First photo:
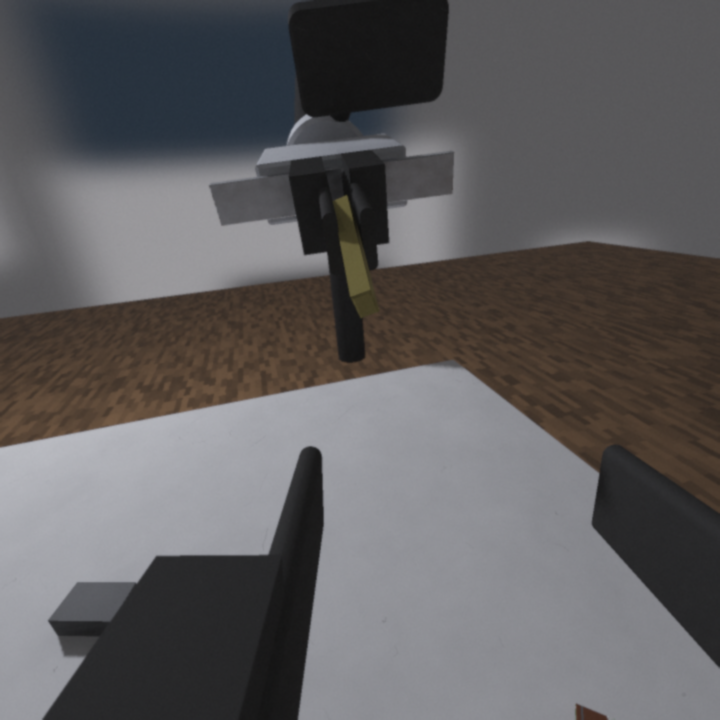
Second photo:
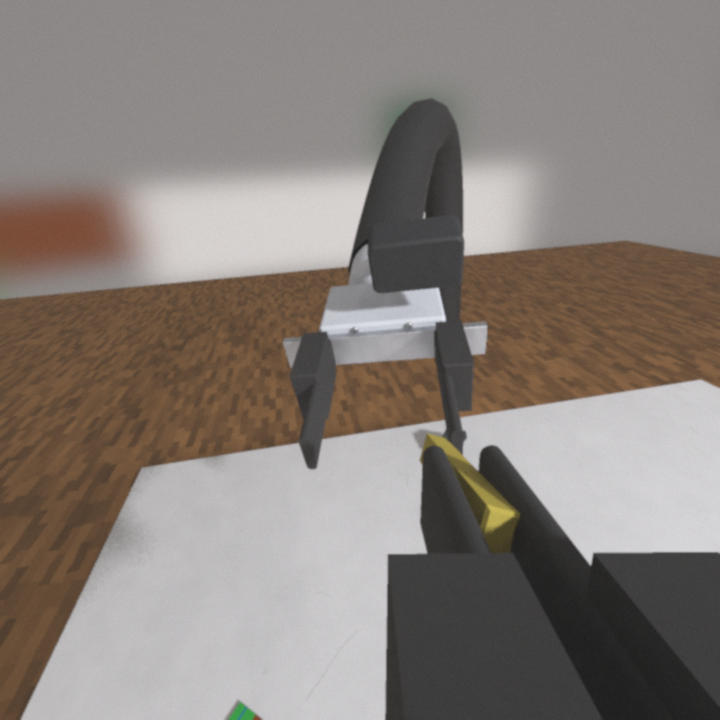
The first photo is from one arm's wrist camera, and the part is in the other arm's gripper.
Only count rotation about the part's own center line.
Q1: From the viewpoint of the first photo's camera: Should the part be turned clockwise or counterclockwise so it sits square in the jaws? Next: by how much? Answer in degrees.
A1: Clockwise, 15°
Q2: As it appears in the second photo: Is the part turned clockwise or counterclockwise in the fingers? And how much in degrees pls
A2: Clockwise, 15°
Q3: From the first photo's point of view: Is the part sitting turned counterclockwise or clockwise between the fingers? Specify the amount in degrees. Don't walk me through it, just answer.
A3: Counterclockwise, 15°
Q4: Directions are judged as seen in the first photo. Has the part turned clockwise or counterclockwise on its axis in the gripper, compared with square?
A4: Counterclockwise
